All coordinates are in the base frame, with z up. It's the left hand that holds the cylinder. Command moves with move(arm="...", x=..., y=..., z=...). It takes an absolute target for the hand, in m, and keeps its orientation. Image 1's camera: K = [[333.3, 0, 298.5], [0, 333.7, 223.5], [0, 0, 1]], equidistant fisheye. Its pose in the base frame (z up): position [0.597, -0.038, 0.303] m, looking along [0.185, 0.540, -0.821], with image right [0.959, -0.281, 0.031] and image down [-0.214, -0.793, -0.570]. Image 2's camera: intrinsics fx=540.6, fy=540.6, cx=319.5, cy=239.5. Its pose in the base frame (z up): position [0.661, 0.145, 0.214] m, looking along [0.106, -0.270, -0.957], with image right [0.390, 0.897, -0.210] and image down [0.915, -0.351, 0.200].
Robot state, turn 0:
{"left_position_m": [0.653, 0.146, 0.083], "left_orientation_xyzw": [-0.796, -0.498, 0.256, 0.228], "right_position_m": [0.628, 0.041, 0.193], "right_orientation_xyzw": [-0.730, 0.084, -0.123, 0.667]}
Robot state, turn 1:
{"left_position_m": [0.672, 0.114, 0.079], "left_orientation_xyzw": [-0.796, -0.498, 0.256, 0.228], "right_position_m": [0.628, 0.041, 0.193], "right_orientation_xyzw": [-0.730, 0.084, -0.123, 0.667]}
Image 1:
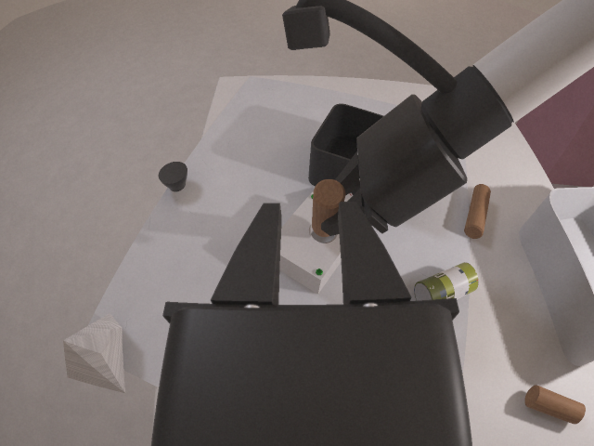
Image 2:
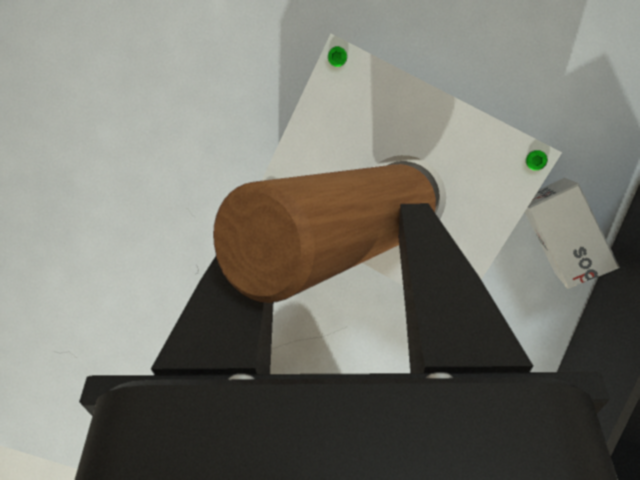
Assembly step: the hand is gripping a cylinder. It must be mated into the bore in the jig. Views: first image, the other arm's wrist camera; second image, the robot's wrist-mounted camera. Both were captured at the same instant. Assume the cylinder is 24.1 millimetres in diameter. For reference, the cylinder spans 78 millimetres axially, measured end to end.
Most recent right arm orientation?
[-0.730, 0.084, -0.123, 0.667]

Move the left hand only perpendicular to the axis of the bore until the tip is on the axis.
move(arm="left", x=0.672, y=0.114, z=0.079)
